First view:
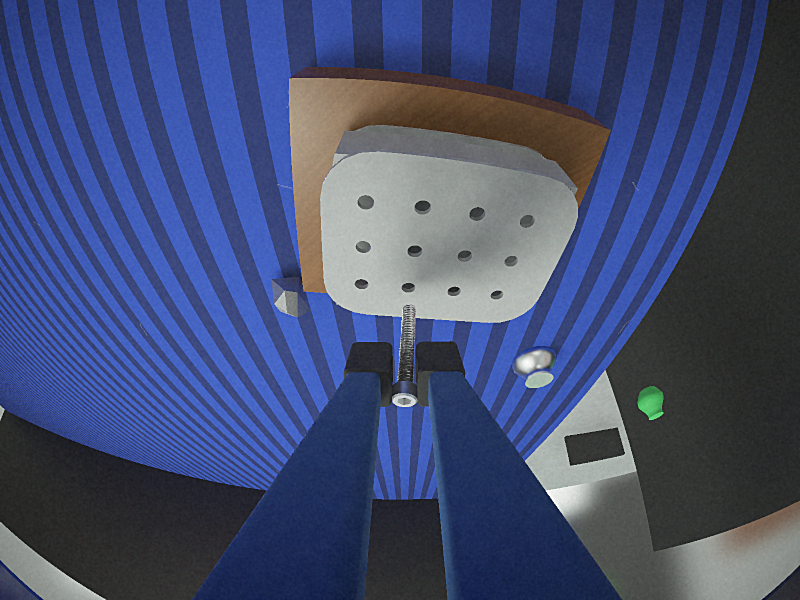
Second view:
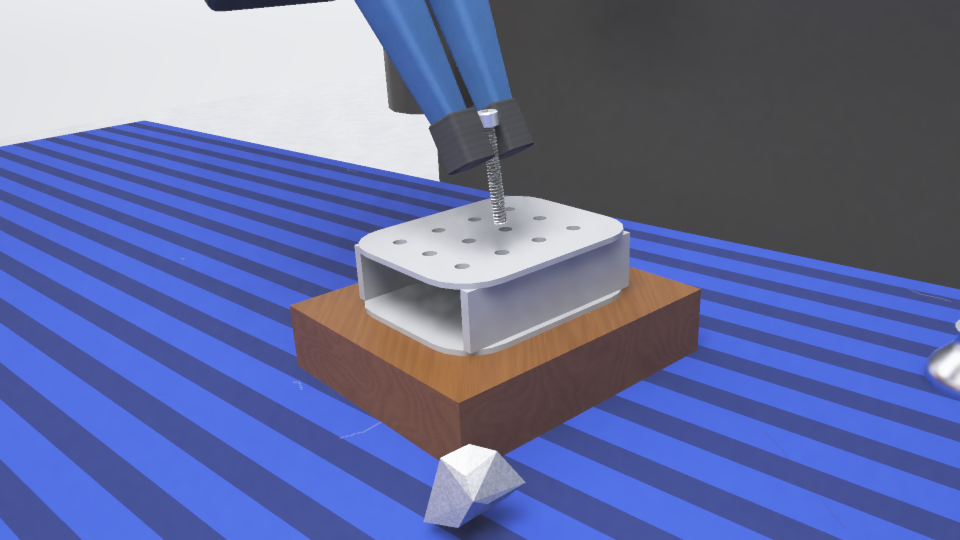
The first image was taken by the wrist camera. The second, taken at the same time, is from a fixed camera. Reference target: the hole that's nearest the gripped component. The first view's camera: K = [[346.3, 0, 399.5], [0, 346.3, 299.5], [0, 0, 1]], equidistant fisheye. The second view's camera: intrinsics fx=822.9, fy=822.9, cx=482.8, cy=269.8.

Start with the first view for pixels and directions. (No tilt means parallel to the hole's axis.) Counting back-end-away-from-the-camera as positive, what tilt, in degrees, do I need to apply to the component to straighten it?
4 degrees
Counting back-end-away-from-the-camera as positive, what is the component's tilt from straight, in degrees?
-4 degrees
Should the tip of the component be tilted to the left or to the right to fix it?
The tip should be tilted to the left.
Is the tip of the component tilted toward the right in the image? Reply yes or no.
yes
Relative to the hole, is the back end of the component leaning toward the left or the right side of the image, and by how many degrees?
Toward the left side, 3 degrees
